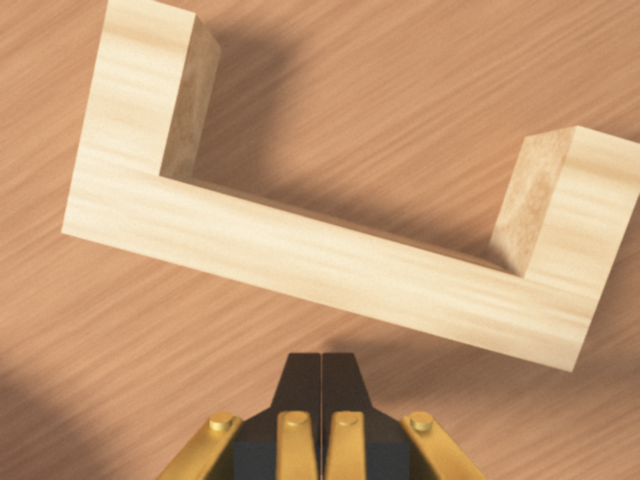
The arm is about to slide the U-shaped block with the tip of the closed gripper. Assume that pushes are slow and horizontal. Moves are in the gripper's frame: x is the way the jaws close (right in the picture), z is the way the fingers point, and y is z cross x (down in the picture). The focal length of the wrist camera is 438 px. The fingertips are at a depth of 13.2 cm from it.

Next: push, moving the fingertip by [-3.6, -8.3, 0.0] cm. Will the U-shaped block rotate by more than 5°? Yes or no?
Yes
